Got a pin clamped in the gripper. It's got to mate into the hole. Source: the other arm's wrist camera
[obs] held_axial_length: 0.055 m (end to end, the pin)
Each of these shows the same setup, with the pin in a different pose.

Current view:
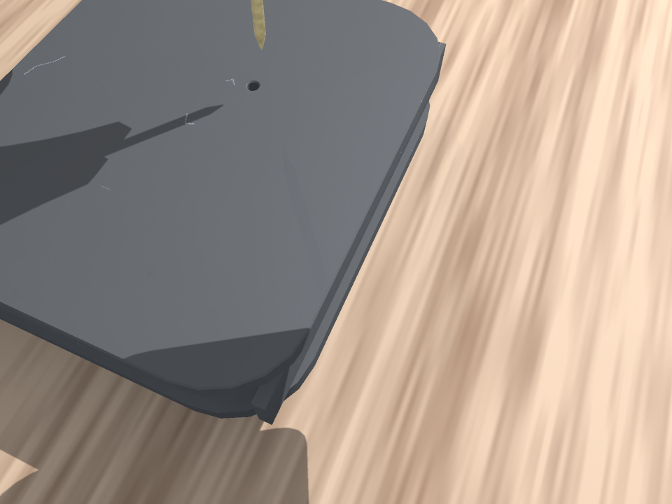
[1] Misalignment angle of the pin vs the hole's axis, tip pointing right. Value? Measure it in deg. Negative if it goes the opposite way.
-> -2
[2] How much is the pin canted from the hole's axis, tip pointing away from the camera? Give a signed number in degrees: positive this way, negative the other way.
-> -5

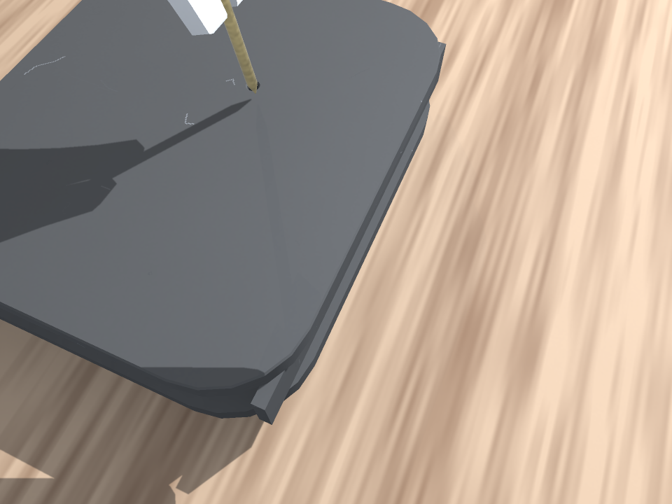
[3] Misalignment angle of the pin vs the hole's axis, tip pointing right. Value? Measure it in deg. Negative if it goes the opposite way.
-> 6
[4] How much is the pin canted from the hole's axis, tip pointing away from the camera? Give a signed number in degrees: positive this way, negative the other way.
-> 9
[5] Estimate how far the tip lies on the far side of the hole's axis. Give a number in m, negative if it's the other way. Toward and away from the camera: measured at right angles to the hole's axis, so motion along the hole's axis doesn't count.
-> -0.004

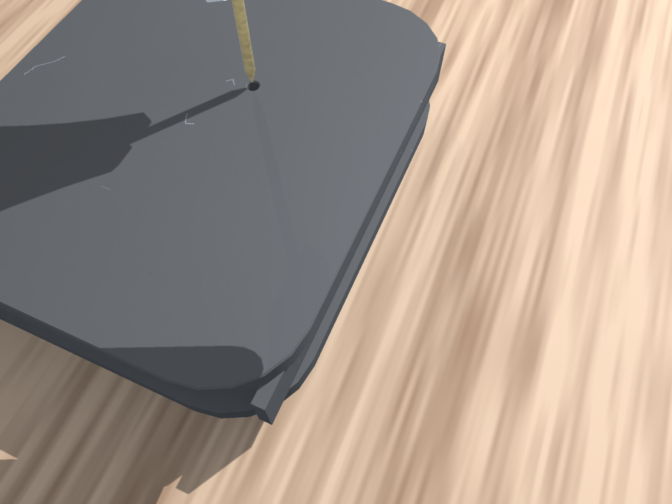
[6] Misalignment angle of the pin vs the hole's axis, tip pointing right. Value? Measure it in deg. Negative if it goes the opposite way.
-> 0
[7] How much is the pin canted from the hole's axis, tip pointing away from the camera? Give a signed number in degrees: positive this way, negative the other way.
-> 0
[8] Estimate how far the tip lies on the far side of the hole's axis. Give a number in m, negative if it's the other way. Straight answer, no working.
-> 0.000

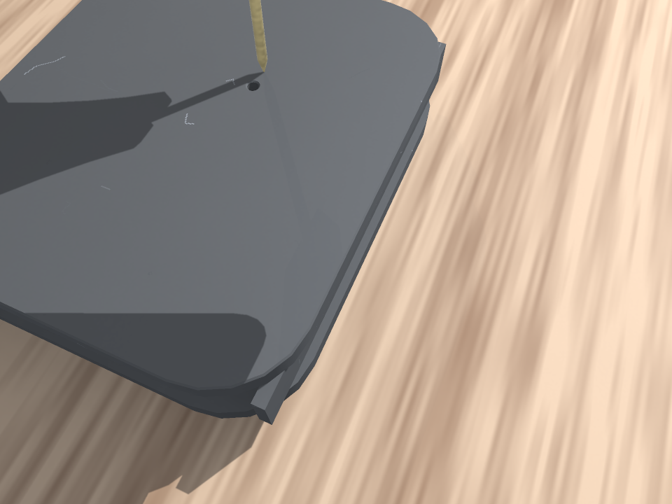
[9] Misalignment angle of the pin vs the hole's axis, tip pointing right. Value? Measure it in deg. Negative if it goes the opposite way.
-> -1
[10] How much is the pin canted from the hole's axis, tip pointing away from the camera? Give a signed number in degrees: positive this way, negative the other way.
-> -2
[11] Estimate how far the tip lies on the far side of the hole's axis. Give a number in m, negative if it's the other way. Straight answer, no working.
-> 0.004

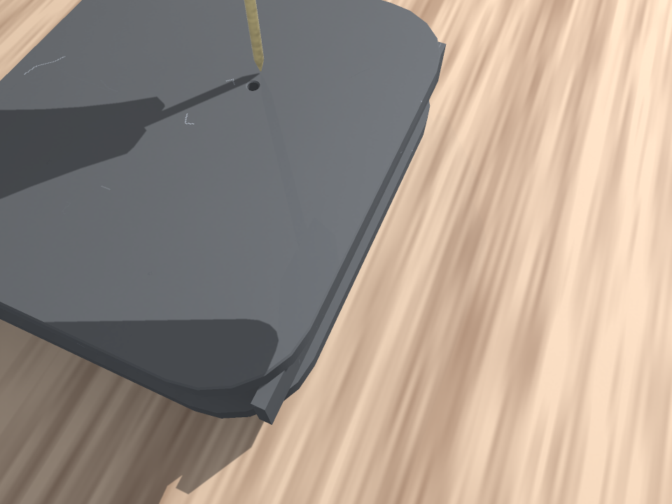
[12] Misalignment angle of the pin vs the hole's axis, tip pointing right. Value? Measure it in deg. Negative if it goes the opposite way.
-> 0
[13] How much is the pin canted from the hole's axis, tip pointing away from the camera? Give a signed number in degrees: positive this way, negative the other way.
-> 0
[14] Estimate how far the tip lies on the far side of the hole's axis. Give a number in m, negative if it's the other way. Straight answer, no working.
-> 0.004

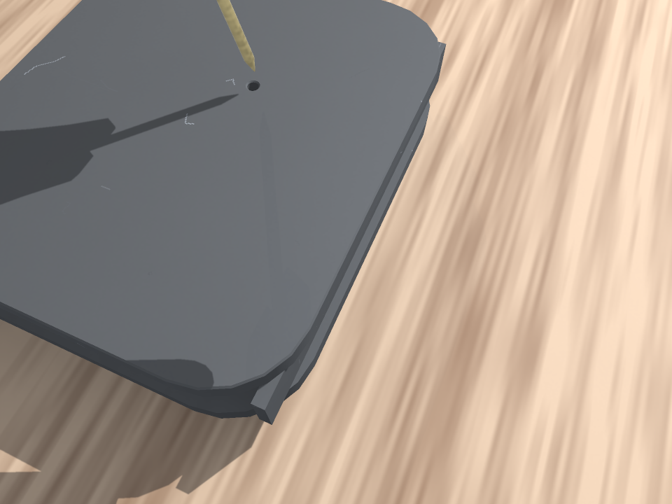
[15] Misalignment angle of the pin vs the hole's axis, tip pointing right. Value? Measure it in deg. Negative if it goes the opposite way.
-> 12
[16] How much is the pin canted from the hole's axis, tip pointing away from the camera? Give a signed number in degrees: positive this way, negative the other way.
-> -3
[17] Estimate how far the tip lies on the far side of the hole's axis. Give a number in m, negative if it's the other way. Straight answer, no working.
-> 0.000

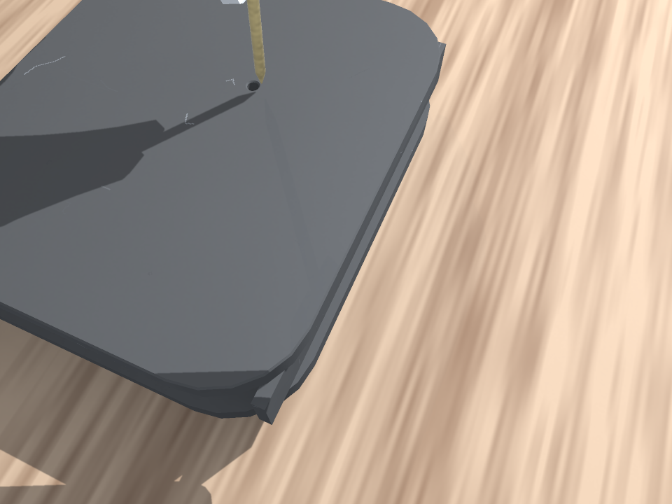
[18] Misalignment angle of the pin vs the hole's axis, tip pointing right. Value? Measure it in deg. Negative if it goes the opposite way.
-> -2
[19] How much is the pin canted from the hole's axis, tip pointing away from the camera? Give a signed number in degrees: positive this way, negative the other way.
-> 2
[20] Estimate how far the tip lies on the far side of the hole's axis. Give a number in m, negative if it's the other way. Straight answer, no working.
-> -0.002

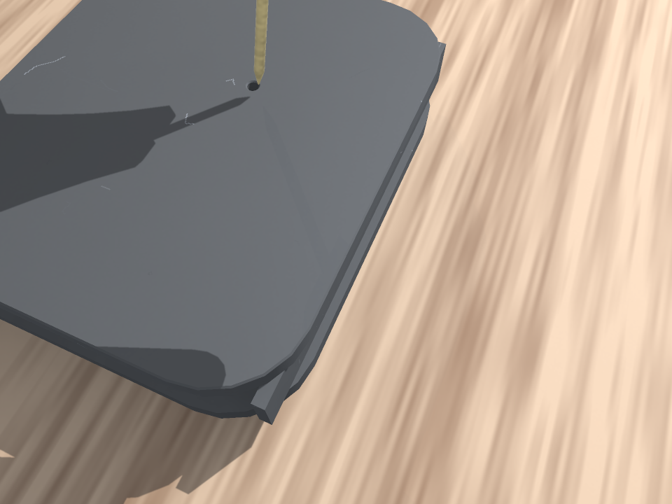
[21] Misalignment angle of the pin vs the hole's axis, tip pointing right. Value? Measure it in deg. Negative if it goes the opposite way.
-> -10
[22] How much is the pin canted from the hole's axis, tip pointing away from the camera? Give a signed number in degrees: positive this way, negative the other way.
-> -7
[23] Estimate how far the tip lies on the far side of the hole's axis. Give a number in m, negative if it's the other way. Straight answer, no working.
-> -0.003
